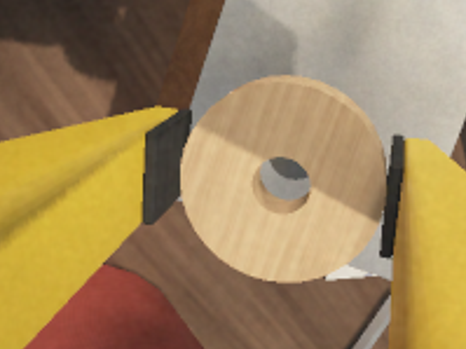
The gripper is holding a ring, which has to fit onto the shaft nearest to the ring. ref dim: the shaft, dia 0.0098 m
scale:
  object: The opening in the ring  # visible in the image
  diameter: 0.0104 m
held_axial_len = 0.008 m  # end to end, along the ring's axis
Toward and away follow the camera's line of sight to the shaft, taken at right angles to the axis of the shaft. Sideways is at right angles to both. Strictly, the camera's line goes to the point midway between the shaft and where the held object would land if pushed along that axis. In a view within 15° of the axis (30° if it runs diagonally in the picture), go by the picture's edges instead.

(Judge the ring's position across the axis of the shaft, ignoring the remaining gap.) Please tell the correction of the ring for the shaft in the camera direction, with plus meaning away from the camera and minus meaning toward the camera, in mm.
-3.7 mm
